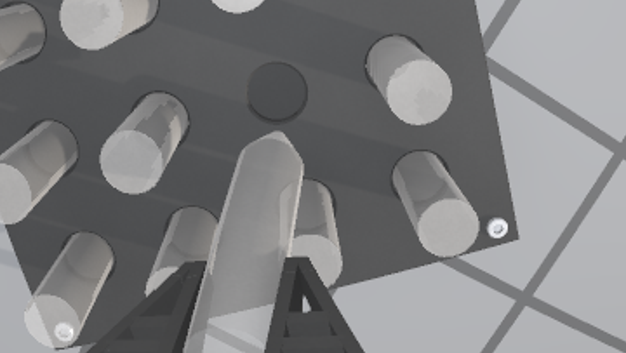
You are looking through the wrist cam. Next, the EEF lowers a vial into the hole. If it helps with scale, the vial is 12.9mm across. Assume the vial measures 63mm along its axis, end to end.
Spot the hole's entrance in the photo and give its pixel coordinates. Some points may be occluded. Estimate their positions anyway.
[276, 93]
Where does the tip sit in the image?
[277, 137]
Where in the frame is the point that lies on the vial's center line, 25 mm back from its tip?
[261, 207]
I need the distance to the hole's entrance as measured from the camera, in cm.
18.1 cm
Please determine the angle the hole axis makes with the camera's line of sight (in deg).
11
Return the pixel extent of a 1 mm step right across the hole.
4.2
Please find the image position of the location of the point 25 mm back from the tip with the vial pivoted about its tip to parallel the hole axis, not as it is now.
[276, 173]
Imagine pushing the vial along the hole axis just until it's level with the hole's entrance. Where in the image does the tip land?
[279, 111]
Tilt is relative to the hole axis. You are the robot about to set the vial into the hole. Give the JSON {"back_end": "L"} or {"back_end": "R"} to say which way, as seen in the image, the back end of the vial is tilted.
{"back_end": "L"}
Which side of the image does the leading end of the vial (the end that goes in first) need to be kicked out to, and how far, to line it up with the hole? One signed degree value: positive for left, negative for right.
7°
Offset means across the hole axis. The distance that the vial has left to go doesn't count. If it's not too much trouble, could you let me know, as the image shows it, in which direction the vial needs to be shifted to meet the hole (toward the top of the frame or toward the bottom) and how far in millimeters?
Toward the top of the frame, 4 mm
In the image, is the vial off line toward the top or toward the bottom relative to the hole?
Toward the bottom
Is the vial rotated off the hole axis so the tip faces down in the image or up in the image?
up
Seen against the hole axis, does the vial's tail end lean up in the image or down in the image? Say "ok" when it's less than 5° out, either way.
down
